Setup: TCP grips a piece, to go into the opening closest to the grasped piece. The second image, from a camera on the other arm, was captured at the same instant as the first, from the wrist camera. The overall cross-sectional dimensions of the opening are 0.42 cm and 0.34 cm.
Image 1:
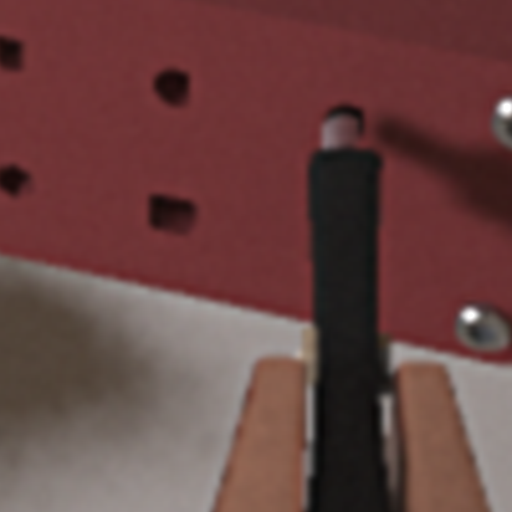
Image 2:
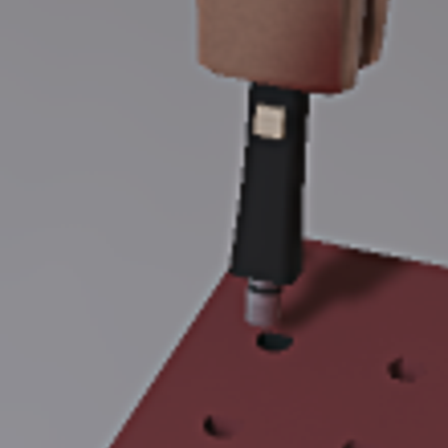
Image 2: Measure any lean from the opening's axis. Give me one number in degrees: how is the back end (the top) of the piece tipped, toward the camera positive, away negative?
-10.7°
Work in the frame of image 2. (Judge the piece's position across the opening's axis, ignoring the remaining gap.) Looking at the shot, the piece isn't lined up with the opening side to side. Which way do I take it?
Right
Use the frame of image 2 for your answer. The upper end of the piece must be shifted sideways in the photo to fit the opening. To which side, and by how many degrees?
Left, 5.2°
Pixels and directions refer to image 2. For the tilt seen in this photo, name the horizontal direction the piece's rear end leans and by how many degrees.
Right, 5.2°
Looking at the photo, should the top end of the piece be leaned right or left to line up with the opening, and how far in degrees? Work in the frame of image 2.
Left, 5.2°
